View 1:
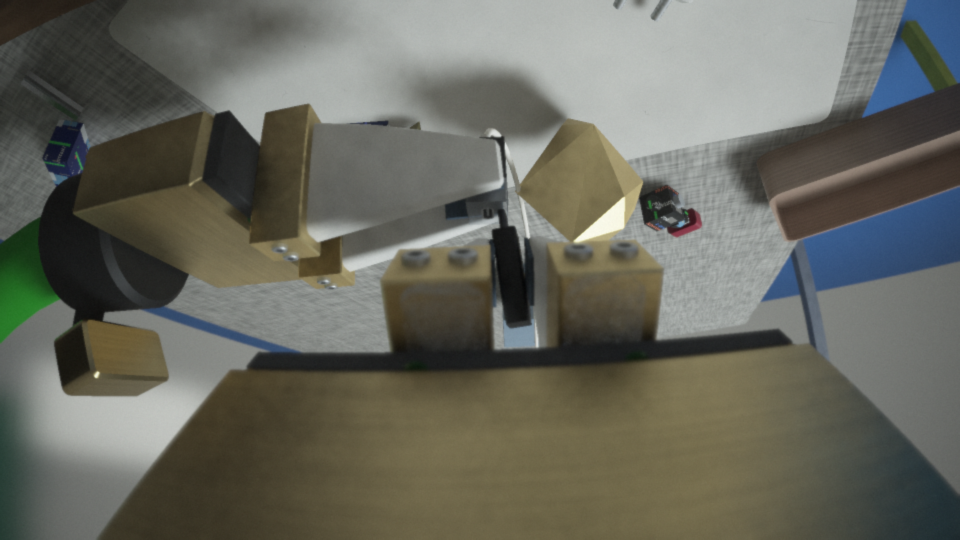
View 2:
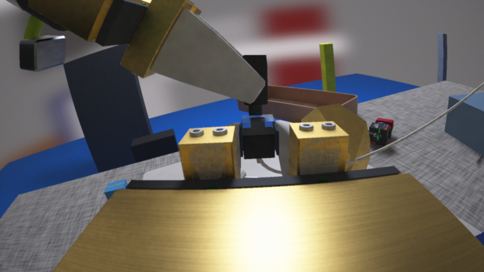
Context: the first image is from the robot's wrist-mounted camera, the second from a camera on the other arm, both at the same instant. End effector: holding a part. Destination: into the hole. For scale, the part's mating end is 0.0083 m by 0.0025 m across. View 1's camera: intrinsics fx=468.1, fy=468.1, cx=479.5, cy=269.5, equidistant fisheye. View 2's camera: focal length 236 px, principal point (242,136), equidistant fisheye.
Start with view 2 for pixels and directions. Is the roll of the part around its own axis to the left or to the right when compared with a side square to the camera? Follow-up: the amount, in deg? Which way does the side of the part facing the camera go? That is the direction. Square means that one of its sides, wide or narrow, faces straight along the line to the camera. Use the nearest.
Hard to tell from this view: somewhere between 10 degrees left and 25 degrees right. A closer look or another angle would help.

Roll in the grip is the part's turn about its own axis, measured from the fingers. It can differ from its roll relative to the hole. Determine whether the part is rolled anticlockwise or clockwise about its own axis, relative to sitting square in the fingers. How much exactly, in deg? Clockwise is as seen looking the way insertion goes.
7 degrees anticlockwise

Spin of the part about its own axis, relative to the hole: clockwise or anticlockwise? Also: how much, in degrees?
7 degrees anticlockwise

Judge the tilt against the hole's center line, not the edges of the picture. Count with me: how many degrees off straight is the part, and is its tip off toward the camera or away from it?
6 degrees, toward the camera.

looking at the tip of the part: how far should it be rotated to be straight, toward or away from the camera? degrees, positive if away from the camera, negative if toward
+6°

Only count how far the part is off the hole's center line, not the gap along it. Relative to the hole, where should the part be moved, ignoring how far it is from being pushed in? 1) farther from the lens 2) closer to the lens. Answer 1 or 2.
2

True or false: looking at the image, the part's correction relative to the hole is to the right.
True

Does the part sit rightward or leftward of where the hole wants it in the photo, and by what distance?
Leftward, 1.2 mm

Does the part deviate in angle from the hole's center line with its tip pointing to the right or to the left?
left

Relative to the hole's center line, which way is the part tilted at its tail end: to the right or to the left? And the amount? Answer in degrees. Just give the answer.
2 degrees right
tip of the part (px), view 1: (502,213)
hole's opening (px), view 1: (487,213)
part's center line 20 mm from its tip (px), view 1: (511,272)
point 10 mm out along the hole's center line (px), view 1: (489,242)
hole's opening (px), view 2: (257,118)
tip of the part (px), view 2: (255,115)
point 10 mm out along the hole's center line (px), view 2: (256,102)
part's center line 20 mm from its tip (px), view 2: (254,82)
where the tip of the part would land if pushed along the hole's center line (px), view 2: (255,116)
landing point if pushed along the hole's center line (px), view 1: (502,211)

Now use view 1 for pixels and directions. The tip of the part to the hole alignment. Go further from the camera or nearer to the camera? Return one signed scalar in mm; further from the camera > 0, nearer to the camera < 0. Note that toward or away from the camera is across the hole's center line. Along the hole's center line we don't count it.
1.1

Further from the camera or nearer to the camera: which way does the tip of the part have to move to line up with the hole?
further
